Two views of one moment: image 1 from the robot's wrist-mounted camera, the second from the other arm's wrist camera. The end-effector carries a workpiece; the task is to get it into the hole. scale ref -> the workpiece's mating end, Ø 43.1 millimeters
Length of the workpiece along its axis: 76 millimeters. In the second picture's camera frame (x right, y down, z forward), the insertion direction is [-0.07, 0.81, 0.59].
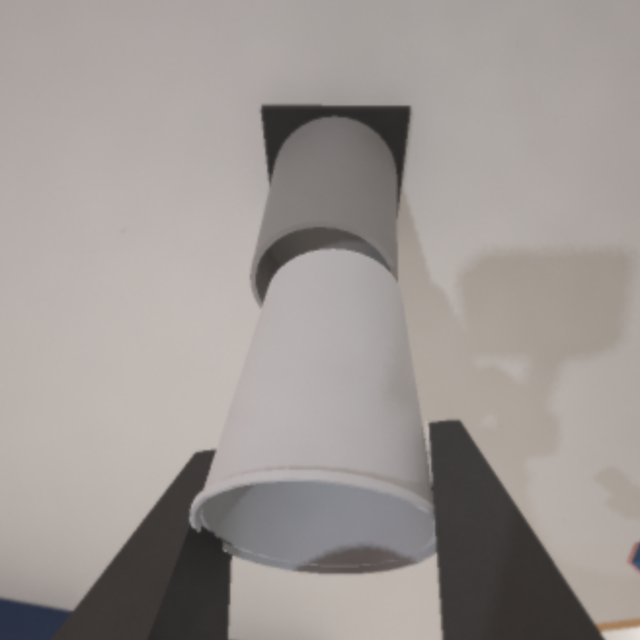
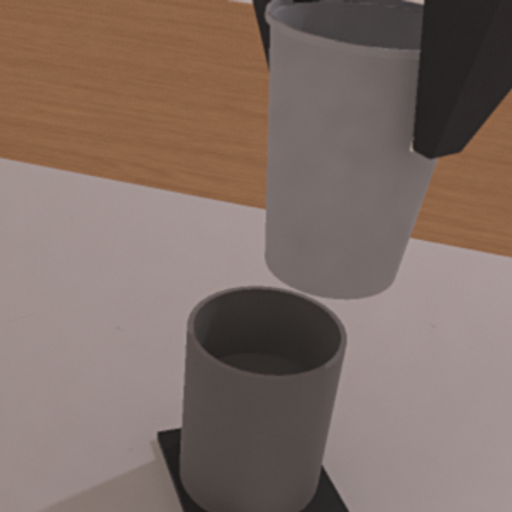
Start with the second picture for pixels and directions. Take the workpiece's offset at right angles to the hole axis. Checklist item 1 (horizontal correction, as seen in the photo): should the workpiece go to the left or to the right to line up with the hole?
Left

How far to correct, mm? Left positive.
18 mm

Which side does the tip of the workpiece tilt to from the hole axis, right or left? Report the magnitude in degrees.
0 degrees
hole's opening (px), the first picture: [323, 288]
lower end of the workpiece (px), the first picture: [334, 307]
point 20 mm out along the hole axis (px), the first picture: [319, 326]
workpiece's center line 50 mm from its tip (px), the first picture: [323, 440]
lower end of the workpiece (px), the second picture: [330, 263]
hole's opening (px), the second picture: [267, 328]
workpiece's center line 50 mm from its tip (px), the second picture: [357, 114]
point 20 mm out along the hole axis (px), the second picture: [273, 280]
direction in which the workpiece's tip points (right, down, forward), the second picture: [-0.08, 0.80, 0.59]
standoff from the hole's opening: 28 mm
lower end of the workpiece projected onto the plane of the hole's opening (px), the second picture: [317, 332]
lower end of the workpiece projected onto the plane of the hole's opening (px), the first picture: [338, 250]
